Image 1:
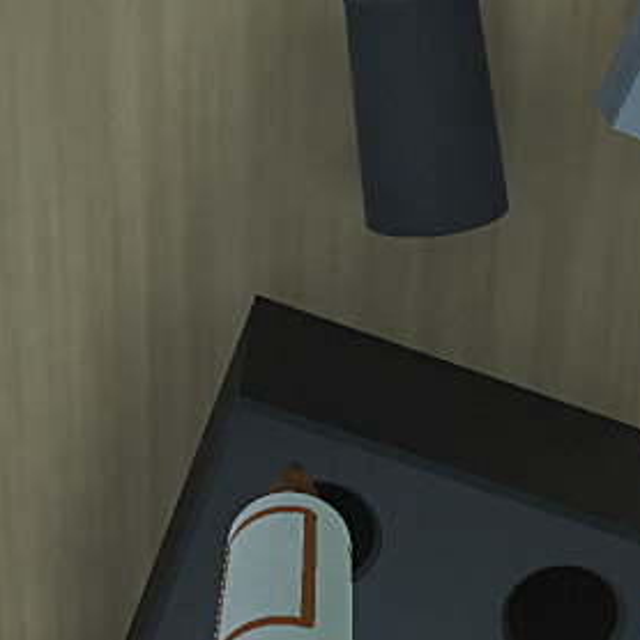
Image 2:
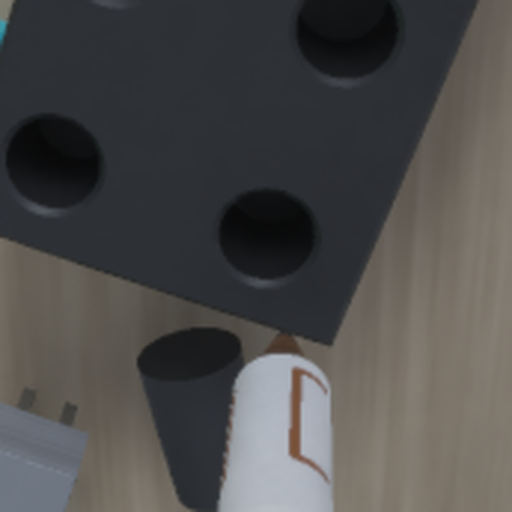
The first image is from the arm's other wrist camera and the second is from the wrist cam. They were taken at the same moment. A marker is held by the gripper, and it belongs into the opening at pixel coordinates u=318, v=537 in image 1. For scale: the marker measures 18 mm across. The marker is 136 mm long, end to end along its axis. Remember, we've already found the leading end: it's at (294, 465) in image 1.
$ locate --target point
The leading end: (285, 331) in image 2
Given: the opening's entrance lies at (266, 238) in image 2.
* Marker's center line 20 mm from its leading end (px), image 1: (290, 528)
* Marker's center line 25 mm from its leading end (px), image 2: (281, 395)
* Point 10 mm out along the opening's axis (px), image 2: (264, 259)
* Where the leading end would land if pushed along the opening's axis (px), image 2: (285, 315)
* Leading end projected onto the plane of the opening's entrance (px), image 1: (295, 445)
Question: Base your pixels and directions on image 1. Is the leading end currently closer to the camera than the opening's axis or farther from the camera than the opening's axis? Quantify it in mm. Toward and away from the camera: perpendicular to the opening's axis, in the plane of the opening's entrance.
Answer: 17.3 mm closer
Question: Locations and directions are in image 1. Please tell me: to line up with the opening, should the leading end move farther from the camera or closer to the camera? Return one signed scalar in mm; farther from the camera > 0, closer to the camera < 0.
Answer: 17.3
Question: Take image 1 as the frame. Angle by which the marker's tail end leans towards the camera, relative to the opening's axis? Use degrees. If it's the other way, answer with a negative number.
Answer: -1
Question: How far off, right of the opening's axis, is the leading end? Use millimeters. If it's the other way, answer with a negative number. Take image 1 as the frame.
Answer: -4.8
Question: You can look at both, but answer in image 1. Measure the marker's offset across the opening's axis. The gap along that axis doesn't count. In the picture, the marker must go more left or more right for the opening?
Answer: More right
